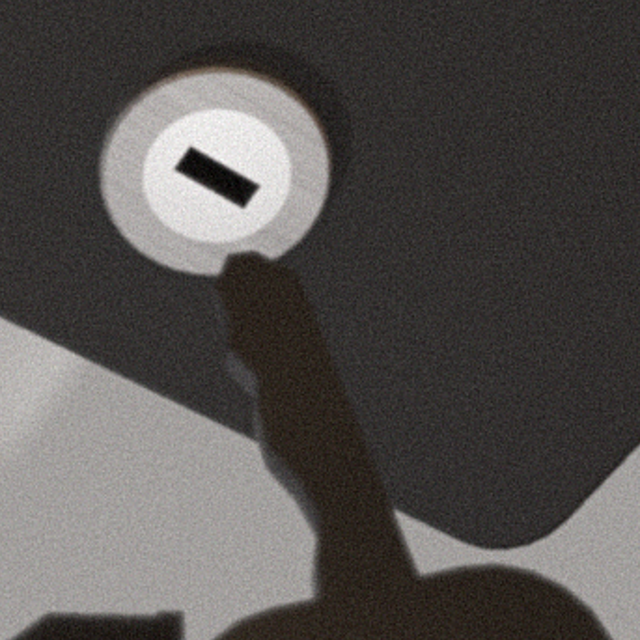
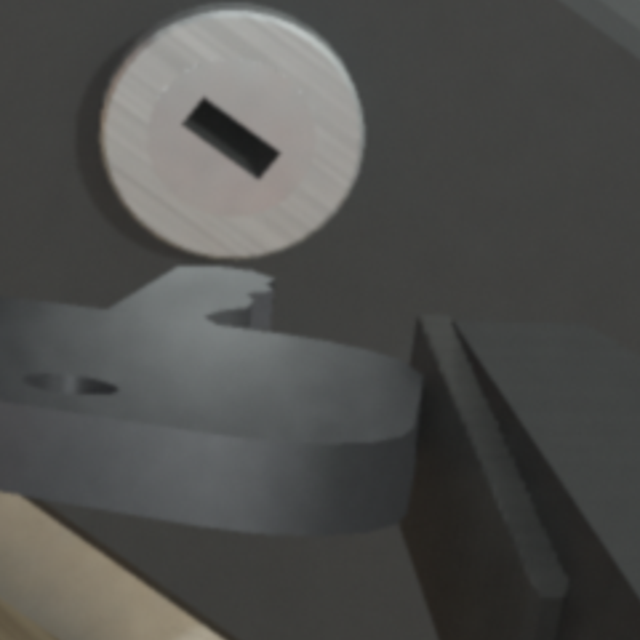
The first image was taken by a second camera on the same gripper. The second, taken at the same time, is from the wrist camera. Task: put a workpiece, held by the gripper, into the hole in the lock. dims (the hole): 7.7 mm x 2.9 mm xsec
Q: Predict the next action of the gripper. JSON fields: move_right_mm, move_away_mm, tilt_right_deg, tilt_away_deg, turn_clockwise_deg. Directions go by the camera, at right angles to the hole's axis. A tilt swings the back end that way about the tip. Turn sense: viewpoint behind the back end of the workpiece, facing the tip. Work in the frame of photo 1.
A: {"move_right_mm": -0.8, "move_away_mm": 3.5, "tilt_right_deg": -9, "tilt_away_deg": -17, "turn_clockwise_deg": 33}
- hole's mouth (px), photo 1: [217, 177]
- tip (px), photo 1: [240, 262]
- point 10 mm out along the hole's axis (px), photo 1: [225, 232]
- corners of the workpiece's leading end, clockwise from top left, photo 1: [227, 253], [254, 249], [252, 271], [225, 275]
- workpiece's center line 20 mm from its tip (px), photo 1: [318, 472]
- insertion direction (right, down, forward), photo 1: [-0.12, -0.54, 0.83]
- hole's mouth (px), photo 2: [231, 138]
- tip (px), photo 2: [235, 286]
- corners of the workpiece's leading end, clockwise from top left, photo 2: [221, 267], [252, 271], [249, 306], [218, 302]
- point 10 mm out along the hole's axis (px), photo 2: [236, 181]
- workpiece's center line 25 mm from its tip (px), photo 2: [174, 336]
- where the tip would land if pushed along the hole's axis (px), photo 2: [223, 180]
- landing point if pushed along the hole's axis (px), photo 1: [221, 141]
